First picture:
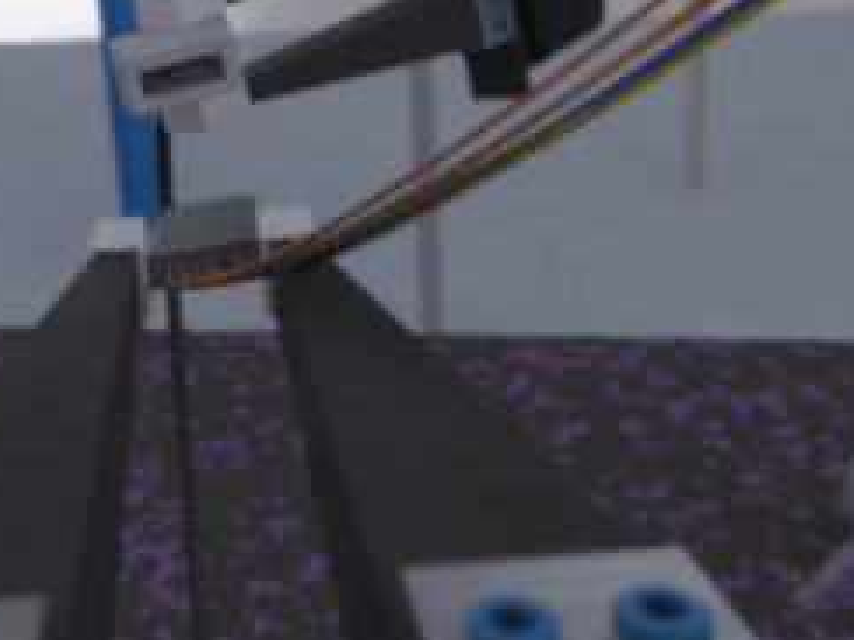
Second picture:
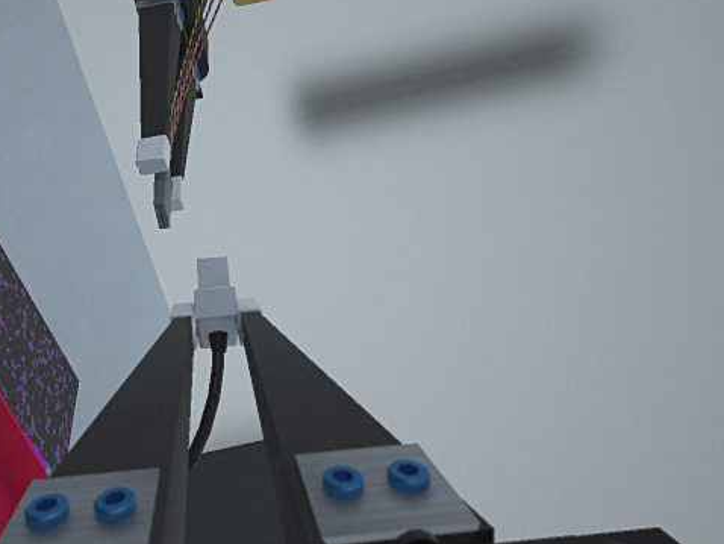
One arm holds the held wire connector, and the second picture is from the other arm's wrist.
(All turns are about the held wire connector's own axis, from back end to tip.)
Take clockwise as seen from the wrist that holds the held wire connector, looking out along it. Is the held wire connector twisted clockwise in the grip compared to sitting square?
No
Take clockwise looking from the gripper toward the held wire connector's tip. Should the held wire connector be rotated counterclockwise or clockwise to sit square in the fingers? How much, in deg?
Clockwise, 8°
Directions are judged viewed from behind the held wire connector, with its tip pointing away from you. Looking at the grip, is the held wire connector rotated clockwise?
No
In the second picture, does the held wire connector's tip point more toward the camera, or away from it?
Toward
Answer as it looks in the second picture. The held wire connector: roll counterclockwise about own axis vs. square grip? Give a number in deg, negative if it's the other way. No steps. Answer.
-8
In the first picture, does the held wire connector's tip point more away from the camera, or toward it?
Away
